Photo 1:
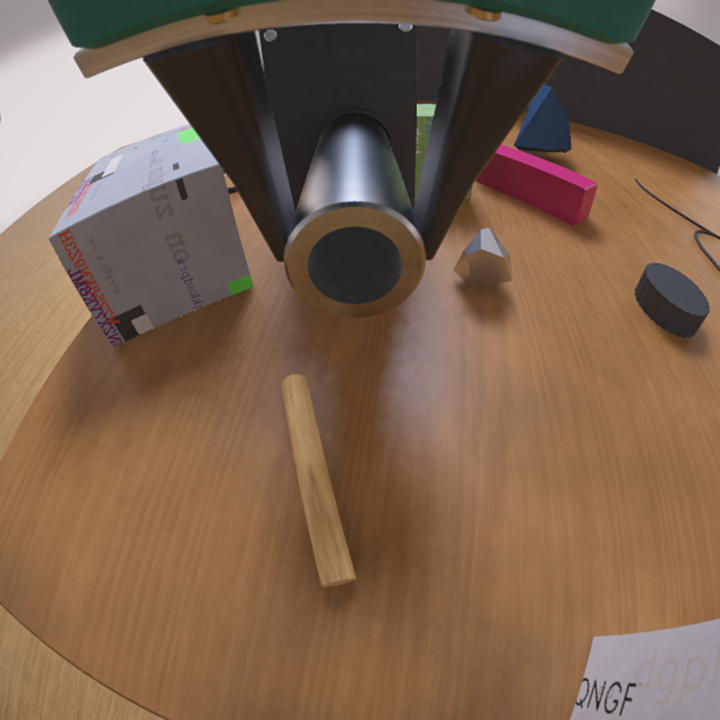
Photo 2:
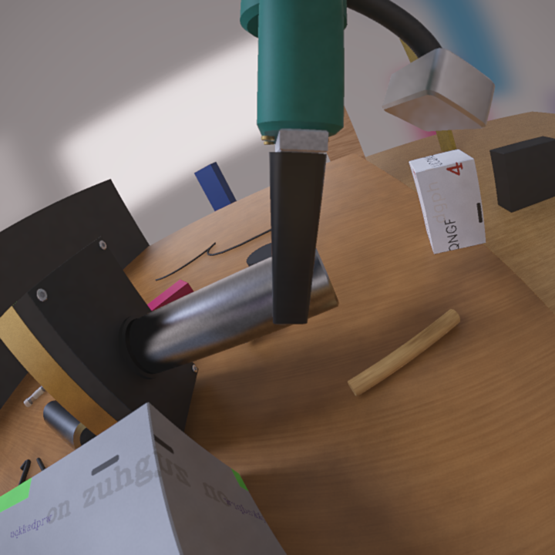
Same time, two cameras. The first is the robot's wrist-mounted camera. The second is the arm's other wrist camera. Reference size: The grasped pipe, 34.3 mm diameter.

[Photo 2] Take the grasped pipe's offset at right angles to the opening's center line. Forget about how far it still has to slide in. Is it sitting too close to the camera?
Yes

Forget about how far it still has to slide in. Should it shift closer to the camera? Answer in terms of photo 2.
No
